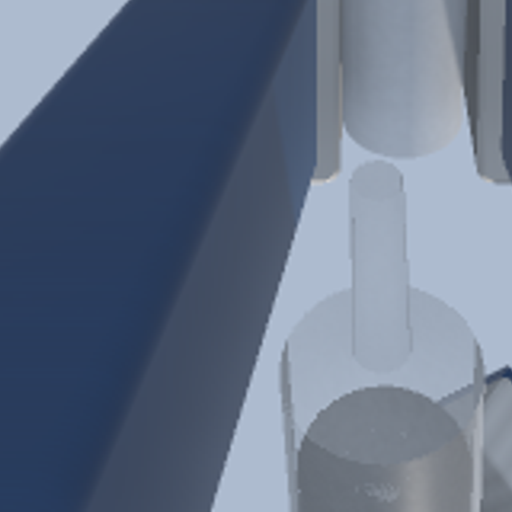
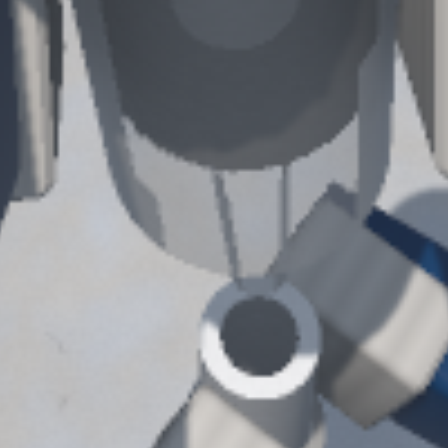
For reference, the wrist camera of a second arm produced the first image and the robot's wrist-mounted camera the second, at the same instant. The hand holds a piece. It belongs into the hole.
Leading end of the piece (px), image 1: (377, 179)
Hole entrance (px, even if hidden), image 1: (401, 116)
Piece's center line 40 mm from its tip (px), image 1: (384, 472)
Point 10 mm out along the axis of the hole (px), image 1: (400, 208)
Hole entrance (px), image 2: (259, 336)
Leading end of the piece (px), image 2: (259, 267)
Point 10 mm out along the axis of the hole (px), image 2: (262, 291)
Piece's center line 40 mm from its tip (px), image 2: (238, 26)
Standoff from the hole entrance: 8 mm
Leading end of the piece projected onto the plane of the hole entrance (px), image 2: (256, 305)
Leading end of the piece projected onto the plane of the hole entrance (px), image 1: (378, 103)

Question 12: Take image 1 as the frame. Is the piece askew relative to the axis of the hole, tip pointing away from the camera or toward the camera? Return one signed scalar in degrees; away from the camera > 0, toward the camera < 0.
-3

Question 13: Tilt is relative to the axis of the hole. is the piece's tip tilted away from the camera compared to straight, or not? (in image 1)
no

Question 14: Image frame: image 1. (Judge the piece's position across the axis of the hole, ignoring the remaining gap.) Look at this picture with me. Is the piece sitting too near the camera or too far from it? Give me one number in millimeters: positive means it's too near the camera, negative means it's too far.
-1 mm

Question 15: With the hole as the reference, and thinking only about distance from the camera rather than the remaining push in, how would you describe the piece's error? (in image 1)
Further from the camera than the target

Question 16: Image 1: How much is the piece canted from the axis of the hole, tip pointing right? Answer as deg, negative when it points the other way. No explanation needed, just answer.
-1

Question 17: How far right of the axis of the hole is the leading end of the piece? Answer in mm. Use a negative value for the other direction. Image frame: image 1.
-2

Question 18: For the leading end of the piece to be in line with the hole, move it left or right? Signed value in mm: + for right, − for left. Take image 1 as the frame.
2
